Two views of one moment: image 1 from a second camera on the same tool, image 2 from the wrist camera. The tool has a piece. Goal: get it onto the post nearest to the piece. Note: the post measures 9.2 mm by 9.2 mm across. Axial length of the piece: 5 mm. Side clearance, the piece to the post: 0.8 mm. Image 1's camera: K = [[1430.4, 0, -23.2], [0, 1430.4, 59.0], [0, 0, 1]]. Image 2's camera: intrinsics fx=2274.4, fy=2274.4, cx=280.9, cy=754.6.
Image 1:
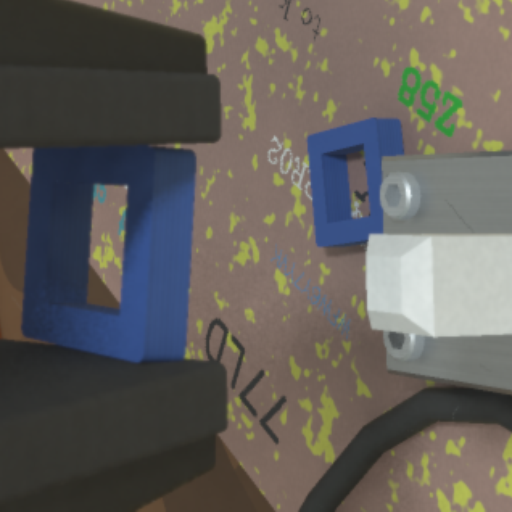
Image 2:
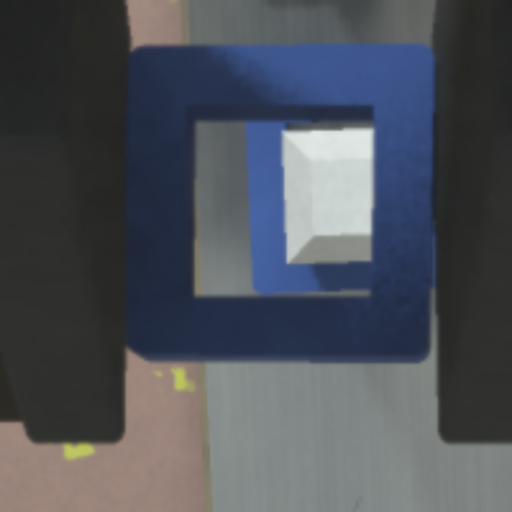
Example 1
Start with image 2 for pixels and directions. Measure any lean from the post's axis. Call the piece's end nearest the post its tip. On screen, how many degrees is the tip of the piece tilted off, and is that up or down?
11°, down
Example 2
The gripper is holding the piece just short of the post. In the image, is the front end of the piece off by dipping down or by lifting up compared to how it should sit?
down
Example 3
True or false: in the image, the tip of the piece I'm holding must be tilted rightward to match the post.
False
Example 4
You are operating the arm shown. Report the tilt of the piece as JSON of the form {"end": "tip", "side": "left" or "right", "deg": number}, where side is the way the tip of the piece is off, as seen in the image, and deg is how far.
{"end": "tip", "side": "right", "deg": 3}
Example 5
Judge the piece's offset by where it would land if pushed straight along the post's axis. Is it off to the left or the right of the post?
left
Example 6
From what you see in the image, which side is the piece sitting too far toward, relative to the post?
The left
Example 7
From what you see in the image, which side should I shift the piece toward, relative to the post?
The right
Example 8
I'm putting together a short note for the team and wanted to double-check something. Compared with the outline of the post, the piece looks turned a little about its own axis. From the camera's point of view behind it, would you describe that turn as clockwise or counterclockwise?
Clockwise
